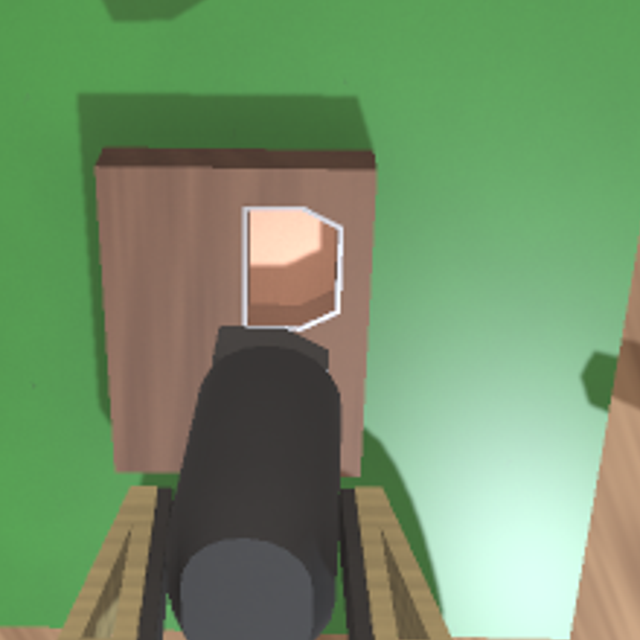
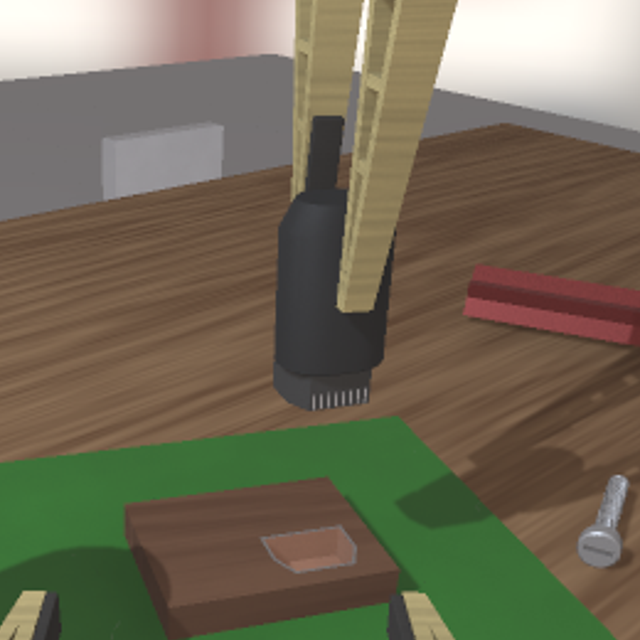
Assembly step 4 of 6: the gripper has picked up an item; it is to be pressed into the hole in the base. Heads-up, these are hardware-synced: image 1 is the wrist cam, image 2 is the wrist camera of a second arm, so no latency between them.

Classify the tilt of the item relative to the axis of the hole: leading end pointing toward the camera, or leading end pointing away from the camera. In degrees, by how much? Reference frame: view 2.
1.9° toward

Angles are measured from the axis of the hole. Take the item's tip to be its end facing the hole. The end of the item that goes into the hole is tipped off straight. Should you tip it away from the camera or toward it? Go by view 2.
away
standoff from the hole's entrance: 42 mm
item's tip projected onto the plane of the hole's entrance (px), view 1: (278, 270)
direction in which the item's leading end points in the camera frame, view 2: [-0.01, 0.85, 0.52]

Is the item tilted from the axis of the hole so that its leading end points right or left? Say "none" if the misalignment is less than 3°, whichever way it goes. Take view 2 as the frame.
none

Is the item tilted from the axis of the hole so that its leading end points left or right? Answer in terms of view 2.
right
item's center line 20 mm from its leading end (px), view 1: (263, 475)
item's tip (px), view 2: (326, 394)
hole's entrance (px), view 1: (292, 270)
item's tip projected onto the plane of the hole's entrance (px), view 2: (309, 544)
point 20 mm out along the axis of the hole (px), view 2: (320, 482)
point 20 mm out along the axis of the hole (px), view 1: (291, 322)
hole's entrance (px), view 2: (313, 549)
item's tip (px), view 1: (273, 393)

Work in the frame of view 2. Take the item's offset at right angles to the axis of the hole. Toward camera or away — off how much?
2 mm away from the camera.
